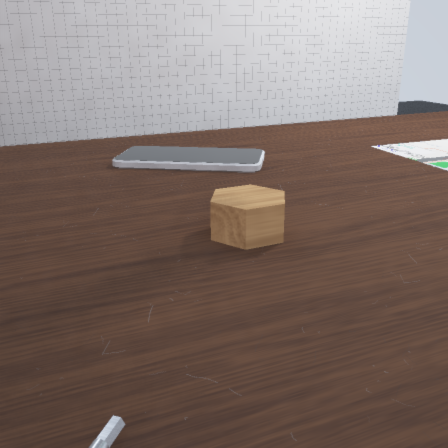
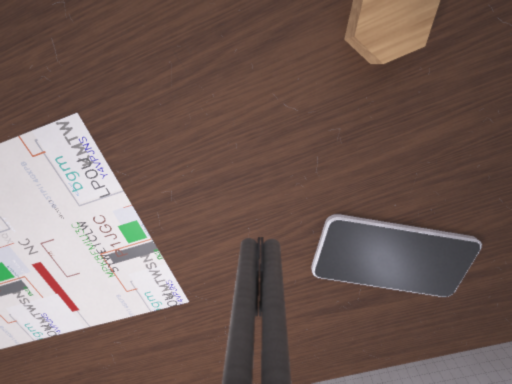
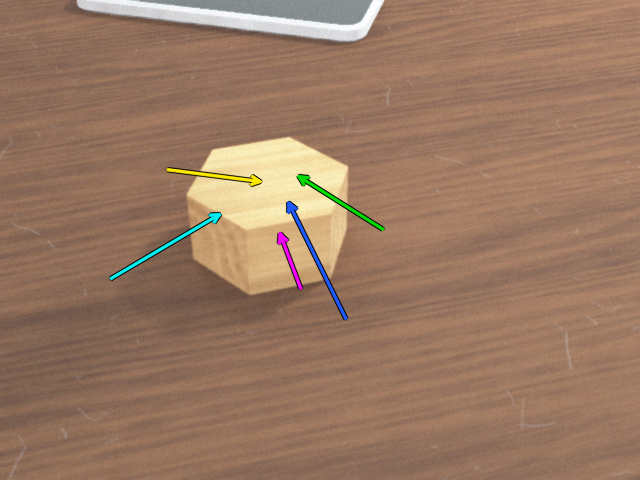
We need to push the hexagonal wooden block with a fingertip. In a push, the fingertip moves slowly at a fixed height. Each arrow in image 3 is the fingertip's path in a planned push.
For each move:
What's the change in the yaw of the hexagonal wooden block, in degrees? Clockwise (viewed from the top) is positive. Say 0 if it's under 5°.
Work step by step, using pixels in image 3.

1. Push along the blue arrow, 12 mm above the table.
Center of mass: (270, 212)
Path: (345, 318) to (288, 203)
Looking along the push, its line passes 7 mm right of the center of mass.
Pushing on the right turns it counterclockwise.
Answer: -31
